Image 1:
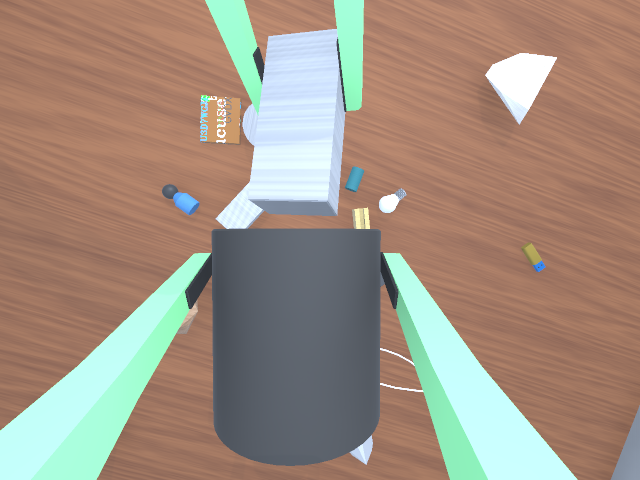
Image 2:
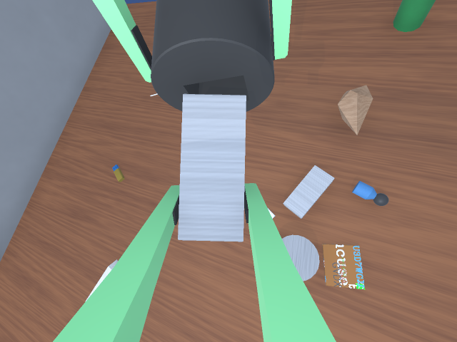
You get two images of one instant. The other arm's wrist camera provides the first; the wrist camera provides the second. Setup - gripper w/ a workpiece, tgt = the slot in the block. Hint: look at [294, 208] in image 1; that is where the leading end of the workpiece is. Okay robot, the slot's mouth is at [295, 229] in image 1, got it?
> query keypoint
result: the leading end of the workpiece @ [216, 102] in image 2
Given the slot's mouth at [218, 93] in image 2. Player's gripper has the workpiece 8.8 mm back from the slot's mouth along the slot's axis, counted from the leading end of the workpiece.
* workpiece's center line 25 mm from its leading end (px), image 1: [300, 153]
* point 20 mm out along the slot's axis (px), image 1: [295, 184]
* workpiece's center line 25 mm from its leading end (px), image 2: [214, 145]
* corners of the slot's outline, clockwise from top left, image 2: [183, 85], [243, 75], [249, 100], [198, 107]
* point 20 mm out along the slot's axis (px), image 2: [218, 123]
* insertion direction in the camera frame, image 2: [-0.02, -0.97, 0.24]
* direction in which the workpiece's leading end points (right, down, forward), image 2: [0.02, -1.00, 0.05]
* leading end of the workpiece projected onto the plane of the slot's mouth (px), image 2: [215, 88]
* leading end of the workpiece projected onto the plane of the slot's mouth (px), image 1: [294, 229]
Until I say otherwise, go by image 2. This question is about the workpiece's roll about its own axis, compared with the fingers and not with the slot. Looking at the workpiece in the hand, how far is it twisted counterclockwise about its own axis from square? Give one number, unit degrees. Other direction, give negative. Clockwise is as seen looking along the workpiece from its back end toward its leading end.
0
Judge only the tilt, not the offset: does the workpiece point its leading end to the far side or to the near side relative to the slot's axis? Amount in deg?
11° to the near side
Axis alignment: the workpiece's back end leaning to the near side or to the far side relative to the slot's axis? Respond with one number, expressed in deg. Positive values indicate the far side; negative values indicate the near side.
11
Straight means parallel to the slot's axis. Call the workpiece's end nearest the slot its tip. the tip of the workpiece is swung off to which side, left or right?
right
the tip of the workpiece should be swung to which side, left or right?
left
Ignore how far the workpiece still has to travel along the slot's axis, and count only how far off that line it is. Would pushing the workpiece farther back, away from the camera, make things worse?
No
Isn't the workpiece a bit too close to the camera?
Yes
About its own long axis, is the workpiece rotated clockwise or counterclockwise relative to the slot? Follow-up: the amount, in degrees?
13° clockwise
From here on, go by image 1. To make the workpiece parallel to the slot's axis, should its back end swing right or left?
left
